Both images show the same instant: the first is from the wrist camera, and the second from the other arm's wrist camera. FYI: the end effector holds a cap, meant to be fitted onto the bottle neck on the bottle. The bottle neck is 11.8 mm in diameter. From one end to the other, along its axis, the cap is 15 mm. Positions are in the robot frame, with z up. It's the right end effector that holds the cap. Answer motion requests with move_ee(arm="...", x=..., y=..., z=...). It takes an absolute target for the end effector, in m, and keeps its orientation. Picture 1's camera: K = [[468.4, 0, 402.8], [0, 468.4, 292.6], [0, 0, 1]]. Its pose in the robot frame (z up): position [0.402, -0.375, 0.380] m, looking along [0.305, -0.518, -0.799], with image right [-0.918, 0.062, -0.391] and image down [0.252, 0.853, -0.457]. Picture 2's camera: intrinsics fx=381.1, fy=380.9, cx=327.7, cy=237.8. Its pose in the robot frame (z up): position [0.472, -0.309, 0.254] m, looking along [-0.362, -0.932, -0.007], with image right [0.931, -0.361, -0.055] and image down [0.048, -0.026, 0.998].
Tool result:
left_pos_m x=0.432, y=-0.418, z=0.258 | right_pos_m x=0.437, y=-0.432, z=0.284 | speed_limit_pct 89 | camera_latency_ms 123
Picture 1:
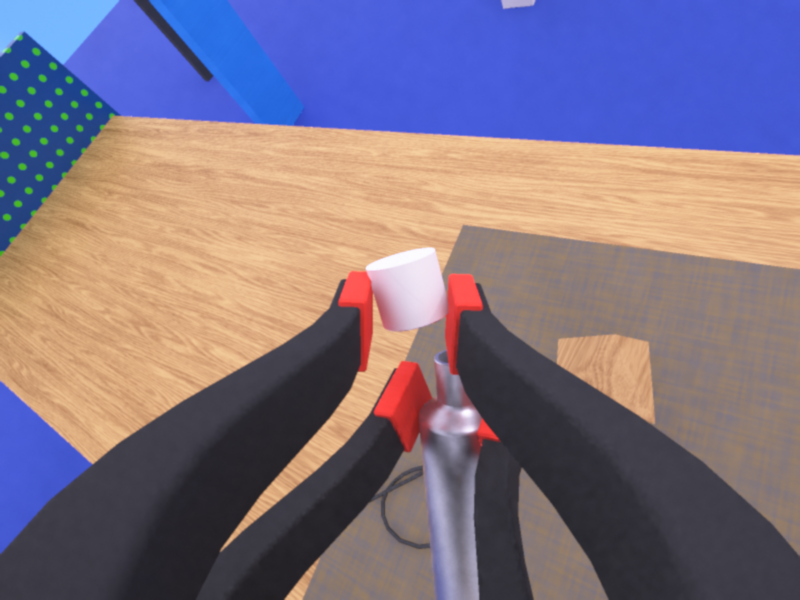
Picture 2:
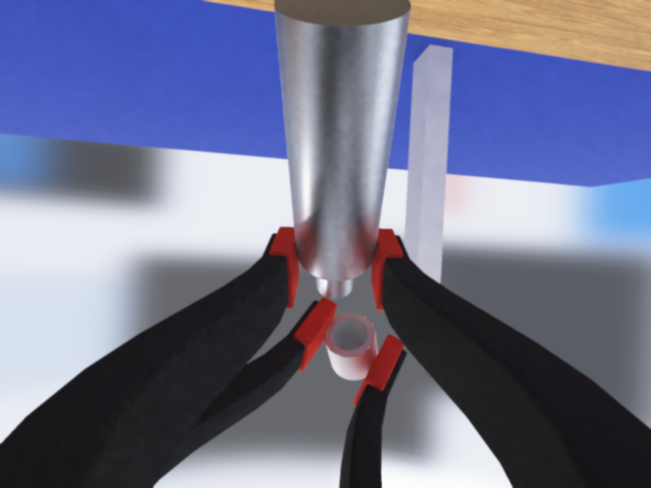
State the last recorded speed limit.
89%
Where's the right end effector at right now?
x=0.437, y=-0.432, z=0.284
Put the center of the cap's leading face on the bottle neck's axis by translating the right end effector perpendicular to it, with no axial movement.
move_ee(arm="right", x=0.430, y=-0.437, z=0.277)
